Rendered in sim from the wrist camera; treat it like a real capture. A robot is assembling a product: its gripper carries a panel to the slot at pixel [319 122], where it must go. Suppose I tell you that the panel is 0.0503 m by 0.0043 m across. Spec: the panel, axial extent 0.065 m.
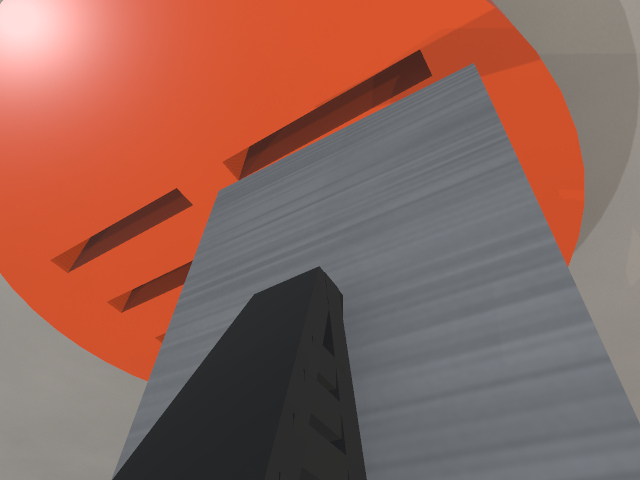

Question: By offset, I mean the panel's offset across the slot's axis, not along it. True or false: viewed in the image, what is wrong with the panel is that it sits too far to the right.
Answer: True
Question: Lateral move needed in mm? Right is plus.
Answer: -3.8 mm
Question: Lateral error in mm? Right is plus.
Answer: 3.8 mm
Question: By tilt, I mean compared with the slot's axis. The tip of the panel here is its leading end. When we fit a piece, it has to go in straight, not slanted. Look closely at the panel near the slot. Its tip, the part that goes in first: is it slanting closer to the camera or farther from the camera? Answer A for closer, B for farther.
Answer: A
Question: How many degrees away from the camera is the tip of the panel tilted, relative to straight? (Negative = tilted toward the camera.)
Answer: -2°
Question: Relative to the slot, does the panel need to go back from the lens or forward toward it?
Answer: Back from the lens, 8.7 mm.
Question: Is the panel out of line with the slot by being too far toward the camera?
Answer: Yes
